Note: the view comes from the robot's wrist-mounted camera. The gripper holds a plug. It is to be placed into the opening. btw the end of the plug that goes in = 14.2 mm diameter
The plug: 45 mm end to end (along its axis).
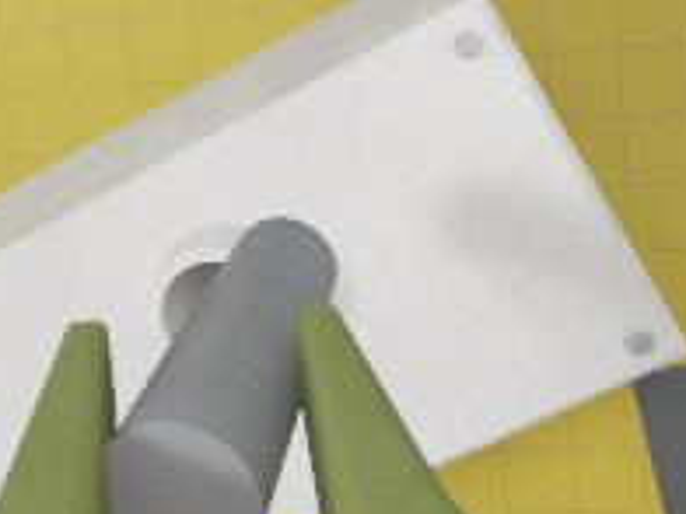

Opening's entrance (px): (215, 314)
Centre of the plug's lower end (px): (285, 265)
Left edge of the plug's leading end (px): (236, 249)
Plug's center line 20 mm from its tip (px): (246, 351)
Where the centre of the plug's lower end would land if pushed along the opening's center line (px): (292, 218)
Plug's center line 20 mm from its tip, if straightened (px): (274, 334)
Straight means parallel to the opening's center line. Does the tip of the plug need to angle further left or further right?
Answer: Further left
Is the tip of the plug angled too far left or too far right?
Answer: Too far right
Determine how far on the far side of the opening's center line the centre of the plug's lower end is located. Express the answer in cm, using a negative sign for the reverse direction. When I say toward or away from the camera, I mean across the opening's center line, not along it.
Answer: -1.59
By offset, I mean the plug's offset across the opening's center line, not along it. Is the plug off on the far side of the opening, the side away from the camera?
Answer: No
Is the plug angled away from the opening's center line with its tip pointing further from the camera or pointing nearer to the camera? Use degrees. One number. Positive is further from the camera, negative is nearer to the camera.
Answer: -8
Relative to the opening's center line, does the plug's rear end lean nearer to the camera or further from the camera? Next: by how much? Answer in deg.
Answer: Further, 8°
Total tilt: 11°
